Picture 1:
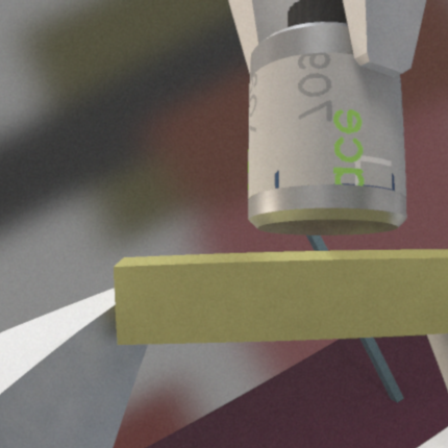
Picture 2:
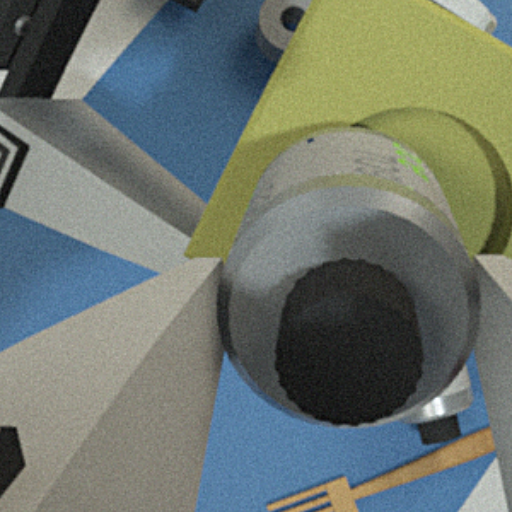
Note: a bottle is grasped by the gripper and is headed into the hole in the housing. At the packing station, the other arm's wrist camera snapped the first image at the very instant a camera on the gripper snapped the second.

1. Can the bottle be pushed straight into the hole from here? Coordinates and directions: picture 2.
No. Tilt the bottle's back end 2 degrees toward the top of the picture, pivoting on its leading end. Shift the bottle 11.9 mm right. Then guide it straight in.
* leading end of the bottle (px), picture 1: (327, 228)
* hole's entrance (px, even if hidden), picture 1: (298, 254)
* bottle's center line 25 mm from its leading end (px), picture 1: (326, 124)
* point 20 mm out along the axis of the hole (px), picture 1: (296, 175)
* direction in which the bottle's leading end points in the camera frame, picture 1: [0.01, 1.00, 0.03]
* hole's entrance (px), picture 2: (410, 211)
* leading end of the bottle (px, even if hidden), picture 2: (347, 221)
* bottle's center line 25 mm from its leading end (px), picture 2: (348, 270)
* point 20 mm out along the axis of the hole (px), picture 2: (416, 241)
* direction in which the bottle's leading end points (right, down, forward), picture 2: [-0.02, -0.38, 0.93]
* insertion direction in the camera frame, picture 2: [0.01, -0.34, 0.94]
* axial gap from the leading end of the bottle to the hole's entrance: 5.7 mm
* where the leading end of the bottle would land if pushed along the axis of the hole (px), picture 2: (348, 213)
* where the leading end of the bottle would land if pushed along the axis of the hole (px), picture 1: (328, 252)
